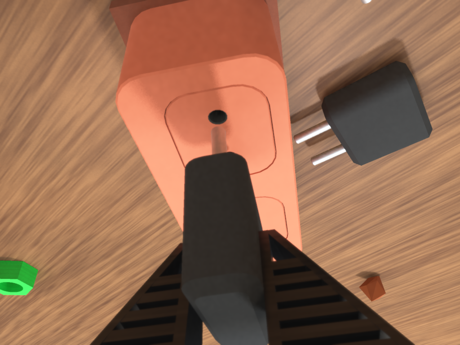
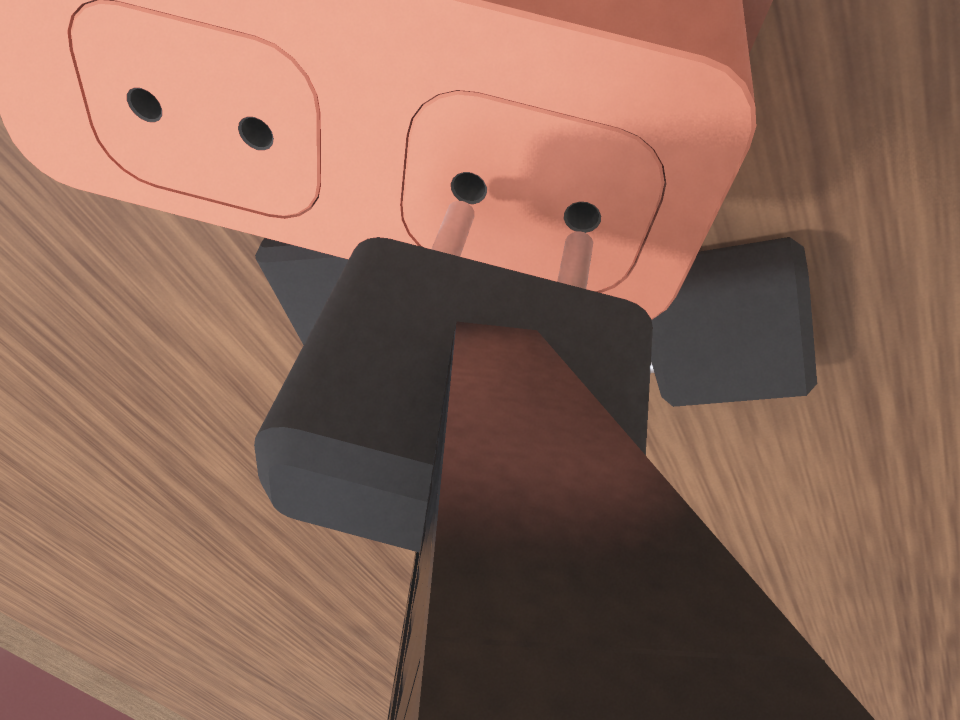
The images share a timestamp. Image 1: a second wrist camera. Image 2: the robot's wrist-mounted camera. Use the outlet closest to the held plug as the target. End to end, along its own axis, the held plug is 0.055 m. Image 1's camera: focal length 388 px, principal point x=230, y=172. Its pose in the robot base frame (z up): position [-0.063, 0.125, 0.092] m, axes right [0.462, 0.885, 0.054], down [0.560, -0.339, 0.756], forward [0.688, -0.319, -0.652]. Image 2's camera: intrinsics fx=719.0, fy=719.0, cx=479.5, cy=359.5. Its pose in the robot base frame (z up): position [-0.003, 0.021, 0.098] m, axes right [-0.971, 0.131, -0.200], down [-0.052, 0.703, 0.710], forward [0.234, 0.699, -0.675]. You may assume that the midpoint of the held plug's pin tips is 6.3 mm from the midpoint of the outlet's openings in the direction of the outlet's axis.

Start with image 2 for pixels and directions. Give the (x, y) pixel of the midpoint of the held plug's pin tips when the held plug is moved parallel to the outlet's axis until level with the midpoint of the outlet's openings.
x=526, y=203

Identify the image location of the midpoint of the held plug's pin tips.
x=520, y=225

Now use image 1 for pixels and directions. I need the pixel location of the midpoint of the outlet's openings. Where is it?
x=223, y=138

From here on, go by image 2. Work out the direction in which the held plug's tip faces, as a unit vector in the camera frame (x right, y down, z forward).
[0.20, -0.71, 0.67]

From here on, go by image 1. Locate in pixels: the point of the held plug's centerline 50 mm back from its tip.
x=234, y=305

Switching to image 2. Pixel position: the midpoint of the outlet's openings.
x=525, y=202

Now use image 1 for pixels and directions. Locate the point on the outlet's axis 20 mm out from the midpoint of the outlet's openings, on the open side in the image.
x=226, y=185

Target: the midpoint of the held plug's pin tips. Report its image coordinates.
x=224, y=151

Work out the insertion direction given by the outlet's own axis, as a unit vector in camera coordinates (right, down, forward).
[-0.05, -0.76, 0.65]

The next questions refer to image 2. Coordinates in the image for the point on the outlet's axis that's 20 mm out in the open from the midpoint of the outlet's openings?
x=503, y=281

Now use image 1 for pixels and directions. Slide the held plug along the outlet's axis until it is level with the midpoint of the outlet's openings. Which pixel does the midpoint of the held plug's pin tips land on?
x=223, y=138

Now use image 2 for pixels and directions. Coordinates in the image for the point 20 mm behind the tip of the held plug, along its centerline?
x=497, y=311

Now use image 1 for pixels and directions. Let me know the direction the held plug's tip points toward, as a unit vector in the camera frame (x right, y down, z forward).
[-0.05, -0.76, 0.65]
